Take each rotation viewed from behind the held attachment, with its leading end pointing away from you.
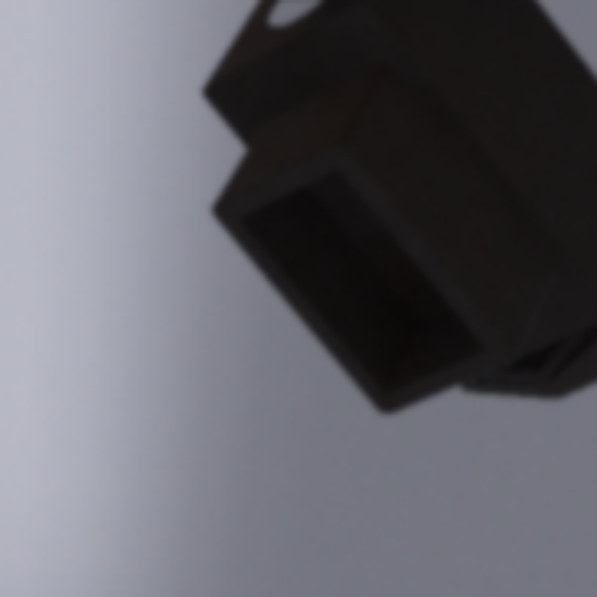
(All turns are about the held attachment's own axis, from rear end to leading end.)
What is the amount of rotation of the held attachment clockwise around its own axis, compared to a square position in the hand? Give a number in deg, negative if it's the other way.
17
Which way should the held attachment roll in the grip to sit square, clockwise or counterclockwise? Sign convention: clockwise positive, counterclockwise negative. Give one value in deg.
-17
